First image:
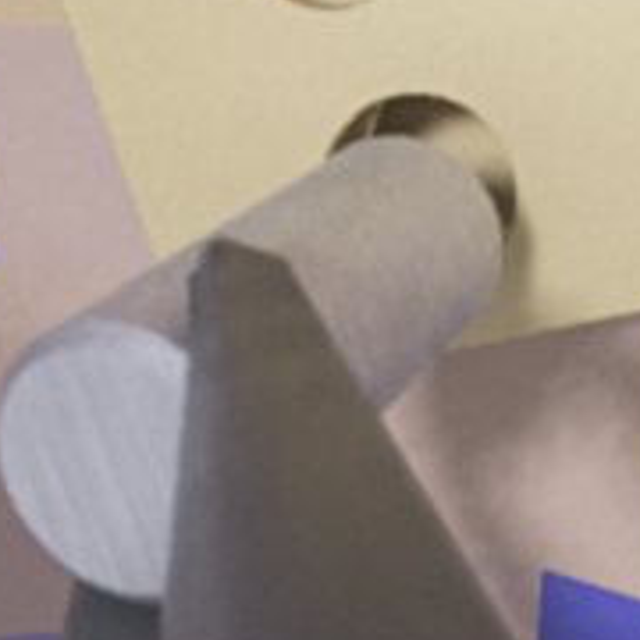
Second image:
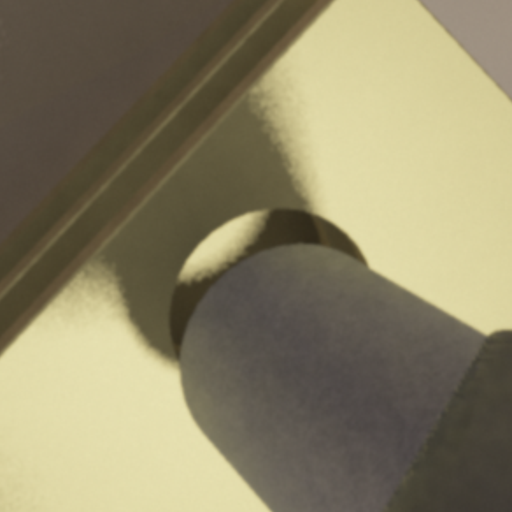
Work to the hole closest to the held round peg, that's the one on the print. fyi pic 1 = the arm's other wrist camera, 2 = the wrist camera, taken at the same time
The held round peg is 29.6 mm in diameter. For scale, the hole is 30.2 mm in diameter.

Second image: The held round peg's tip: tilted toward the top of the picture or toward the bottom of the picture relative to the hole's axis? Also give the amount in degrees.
down, 1 deg
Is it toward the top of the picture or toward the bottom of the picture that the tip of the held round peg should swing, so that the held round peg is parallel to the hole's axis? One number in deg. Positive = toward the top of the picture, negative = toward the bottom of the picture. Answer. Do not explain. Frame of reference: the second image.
1
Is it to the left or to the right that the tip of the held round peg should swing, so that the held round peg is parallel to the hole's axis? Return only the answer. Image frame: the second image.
right
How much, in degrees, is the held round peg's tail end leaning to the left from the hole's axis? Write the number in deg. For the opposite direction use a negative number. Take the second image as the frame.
-4
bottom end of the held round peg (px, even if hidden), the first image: (401, 239)
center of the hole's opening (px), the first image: (416, 194)
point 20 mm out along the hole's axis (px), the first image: (376, 233)
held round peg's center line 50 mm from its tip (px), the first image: (244, 367)
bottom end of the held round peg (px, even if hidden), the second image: (287, 351)
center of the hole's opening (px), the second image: (275, 311)
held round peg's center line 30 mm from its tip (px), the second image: (377, 425)
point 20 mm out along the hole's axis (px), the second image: (317, 354)
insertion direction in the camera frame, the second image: [-0.44, -0.19, 0.88]
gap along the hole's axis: 17.5 mm
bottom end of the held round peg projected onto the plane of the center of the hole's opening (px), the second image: (253, 314)
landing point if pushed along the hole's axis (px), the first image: (435, 204)
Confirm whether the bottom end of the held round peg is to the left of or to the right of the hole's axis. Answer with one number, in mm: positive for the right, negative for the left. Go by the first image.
3.0
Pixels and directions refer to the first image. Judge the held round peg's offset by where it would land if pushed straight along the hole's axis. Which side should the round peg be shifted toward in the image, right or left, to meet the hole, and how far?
Left, 3.0 mm
